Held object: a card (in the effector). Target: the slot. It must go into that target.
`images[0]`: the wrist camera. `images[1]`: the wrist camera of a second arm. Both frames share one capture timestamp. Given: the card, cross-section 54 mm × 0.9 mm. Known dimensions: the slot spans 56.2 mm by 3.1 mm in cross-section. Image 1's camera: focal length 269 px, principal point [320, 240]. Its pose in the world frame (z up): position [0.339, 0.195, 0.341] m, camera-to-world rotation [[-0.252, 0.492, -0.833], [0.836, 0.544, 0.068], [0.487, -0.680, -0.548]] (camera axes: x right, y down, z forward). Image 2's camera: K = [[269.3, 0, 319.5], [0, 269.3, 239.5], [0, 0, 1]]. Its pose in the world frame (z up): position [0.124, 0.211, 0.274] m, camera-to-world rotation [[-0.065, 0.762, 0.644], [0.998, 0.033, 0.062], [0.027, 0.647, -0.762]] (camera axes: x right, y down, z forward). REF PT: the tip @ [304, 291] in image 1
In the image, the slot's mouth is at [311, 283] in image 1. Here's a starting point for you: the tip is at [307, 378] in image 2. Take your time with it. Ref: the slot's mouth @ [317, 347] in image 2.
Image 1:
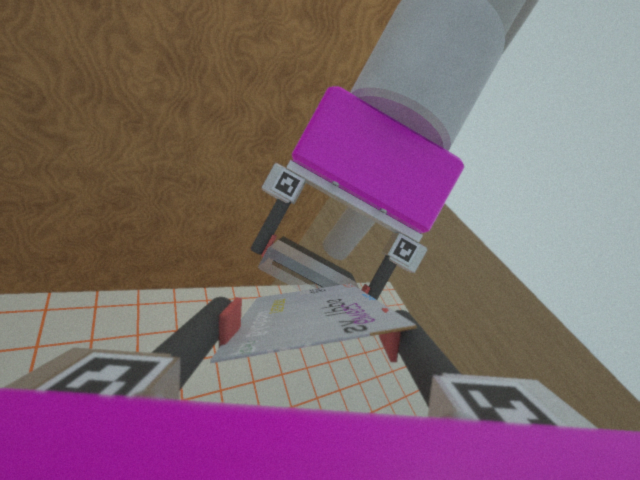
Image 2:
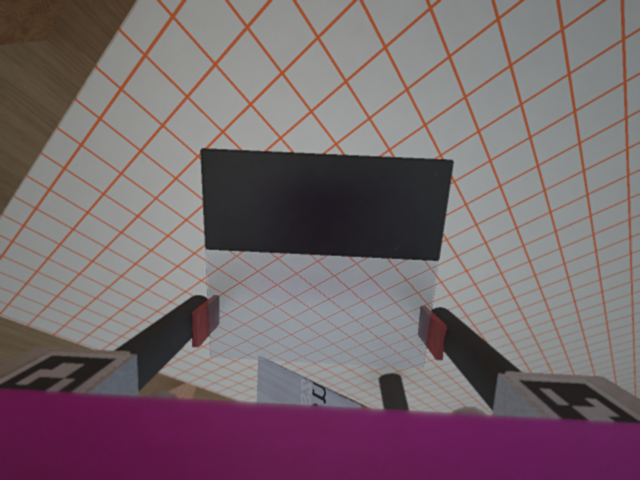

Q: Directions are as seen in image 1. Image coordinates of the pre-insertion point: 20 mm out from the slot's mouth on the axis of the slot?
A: [310, 293]
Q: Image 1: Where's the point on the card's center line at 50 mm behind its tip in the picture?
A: [309, 311]
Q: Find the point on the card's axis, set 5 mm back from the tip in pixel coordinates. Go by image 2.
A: [307, 392]
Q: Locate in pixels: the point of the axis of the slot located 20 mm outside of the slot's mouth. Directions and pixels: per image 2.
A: [314, 396]
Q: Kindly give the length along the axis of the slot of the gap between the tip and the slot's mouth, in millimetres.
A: 14.4 mm
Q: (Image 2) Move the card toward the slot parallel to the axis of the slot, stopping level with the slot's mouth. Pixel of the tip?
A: [309, 343]
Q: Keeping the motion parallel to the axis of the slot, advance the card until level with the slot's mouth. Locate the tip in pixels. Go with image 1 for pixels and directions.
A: [306, 284]
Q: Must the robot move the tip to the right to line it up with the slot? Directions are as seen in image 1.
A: Yes
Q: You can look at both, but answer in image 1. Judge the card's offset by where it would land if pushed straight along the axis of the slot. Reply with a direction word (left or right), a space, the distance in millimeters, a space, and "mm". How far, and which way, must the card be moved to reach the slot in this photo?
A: right 3.4 mm
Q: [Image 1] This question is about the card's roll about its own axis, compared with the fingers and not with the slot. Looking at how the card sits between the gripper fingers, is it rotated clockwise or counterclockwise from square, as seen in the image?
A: Counterclockwise
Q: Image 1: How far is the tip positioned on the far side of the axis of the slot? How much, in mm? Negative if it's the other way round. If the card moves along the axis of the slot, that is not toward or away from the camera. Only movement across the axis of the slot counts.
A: +1.0
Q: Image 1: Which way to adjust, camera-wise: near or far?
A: Near.
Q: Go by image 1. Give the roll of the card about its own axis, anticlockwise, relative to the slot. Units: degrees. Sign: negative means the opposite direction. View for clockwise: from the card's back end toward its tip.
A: +36
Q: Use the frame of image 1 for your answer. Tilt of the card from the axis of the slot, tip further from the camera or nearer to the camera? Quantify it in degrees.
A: Further, 9°
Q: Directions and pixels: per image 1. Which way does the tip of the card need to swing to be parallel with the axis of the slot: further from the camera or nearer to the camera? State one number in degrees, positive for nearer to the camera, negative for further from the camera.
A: +9
